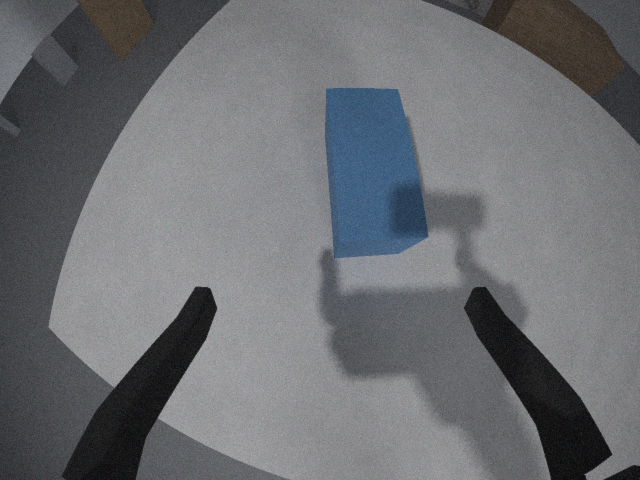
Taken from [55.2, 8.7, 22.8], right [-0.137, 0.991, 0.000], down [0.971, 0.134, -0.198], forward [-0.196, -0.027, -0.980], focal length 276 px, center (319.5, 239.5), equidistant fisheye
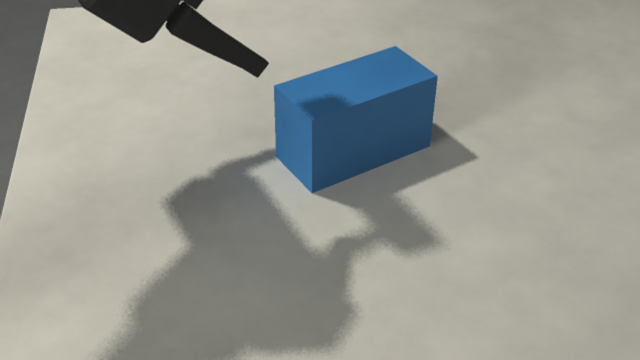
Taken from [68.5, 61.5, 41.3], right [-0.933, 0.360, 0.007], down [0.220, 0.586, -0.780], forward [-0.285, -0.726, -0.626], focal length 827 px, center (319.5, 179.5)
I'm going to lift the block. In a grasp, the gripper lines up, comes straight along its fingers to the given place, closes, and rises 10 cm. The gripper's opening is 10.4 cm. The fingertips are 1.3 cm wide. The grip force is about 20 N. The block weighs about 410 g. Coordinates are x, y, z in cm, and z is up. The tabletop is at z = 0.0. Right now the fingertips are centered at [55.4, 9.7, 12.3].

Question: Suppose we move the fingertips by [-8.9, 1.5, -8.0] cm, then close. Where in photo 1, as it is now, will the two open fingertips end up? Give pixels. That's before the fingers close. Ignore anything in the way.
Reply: [299, 178] and [435, 183]

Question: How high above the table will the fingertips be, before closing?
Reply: 4.3 cm

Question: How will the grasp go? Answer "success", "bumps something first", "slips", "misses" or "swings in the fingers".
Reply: success

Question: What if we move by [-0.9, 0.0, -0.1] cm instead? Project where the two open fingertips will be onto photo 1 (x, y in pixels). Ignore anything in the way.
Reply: [218, 277] and [468, 278]

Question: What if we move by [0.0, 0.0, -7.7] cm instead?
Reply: [257, 298] and [411, 298]

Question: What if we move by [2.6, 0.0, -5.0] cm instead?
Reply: [240, 342] and [420, 342]

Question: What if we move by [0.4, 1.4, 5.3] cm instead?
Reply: [178, 332] and [587, 312]
